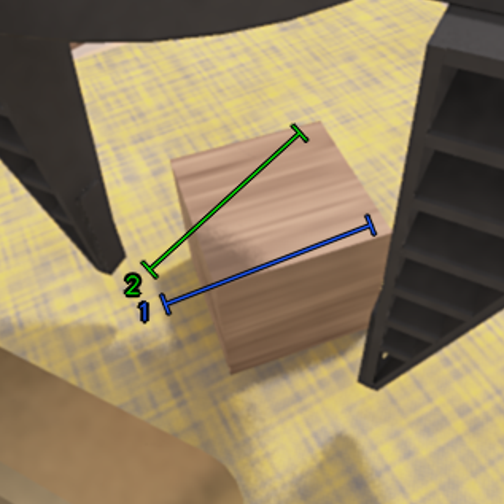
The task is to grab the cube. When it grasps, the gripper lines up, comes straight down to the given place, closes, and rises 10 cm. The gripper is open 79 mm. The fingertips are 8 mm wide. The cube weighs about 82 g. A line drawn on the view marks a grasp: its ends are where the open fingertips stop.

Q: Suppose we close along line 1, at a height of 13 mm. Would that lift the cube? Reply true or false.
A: true
